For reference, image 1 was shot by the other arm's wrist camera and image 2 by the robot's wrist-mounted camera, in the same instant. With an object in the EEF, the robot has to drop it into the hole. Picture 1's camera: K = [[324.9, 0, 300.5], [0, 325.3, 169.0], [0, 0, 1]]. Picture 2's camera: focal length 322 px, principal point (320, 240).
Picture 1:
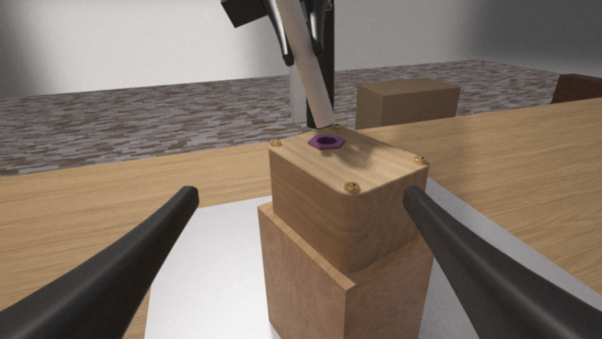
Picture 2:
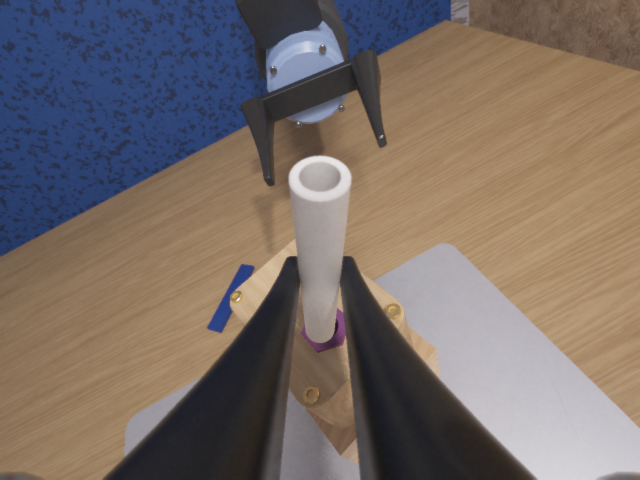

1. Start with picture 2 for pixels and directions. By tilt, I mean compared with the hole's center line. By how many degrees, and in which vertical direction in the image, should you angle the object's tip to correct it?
5° down
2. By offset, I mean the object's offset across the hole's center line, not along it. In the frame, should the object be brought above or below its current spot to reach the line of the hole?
Above
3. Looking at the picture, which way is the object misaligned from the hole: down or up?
Down
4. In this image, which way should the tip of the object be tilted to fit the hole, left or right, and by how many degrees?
Right, 18 degrees
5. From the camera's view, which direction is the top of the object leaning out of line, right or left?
Right
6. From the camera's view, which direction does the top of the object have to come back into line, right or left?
Left
